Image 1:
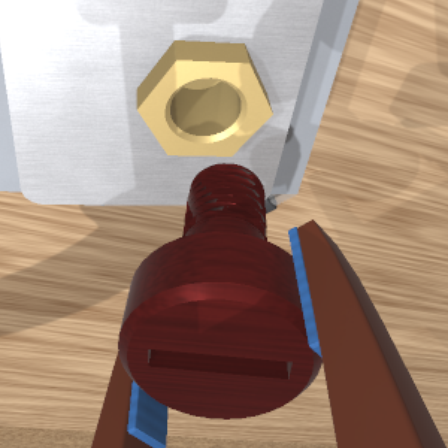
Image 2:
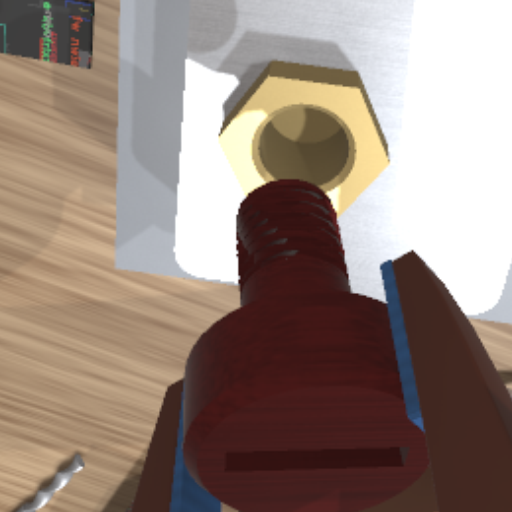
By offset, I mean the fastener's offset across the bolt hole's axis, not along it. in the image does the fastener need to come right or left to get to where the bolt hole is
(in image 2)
right
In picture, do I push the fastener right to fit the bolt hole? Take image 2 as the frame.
Yes
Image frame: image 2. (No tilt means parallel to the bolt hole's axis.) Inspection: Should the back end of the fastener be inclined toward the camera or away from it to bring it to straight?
The back end should be inclined 9° toward the camera.
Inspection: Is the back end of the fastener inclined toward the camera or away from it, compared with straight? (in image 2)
The back end is inclined 9° away from the camera.
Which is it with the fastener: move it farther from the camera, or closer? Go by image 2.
Move it farther from the camera, 1.8 mm.
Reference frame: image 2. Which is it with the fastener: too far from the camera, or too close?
Too close to the camera, 1.8 mm.
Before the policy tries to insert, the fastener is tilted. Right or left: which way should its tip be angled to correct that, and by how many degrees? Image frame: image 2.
Right, 9 degrees
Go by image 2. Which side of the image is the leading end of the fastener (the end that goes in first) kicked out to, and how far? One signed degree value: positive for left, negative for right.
9°
